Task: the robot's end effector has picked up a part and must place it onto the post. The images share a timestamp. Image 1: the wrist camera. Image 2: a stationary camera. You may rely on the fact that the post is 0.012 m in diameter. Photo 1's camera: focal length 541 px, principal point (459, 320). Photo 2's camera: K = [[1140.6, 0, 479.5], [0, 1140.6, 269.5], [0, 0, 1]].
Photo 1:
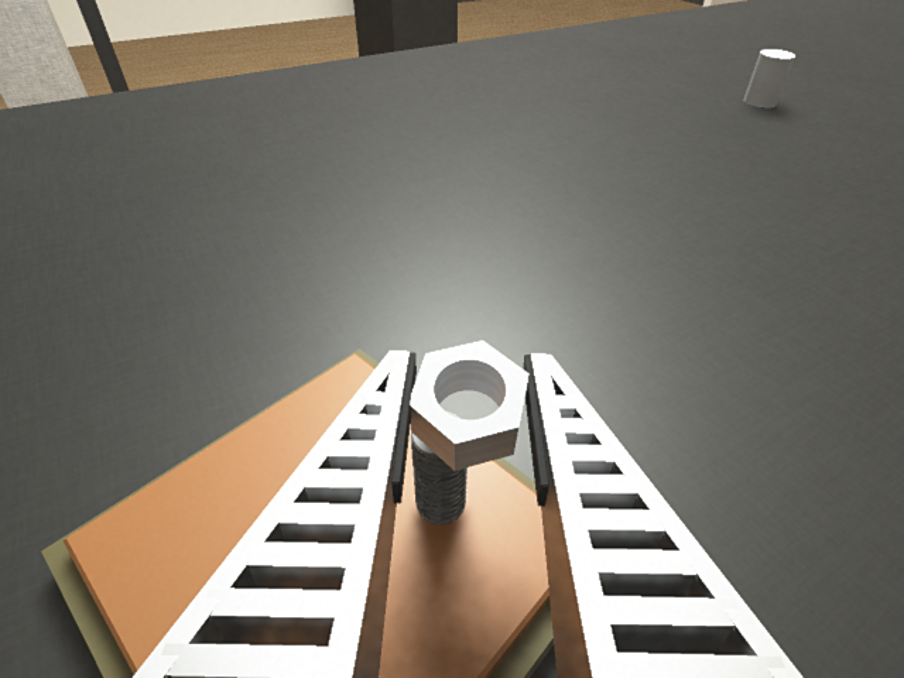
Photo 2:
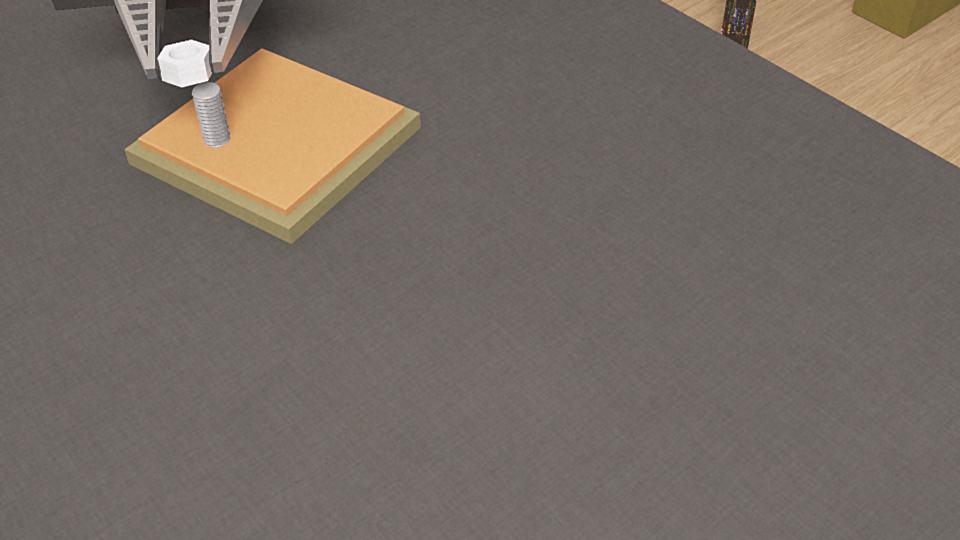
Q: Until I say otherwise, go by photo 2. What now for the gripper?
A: Swing the part's tail end 8° toward the viewer, pivoting on its lower end. Move the part 5 mm to the right and 3 mm toward the viewer. Then slide it straight on.
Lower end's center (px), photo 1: (468, 418)
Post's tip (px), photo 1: (439, 431)
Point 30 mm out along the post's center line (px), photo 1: (437, 319)
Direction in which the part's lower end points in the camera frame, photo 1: [-0.01, 0.66, 0.75]
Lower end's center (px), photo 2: (188, 74)
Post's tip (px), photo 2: (205, 89)
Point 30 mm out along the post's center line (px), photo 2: (191, 29)
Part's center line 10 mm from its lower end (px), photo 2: (184, 52)
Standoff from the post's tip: 7 mm
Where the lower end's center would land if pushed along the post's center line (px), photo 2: (192, 88)
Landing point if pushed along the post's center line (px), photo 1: (467, 440)
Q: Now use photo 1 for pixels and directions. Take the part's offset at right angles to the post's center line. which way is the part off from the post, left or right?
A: right
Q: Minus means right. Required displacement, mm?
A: 6 mm
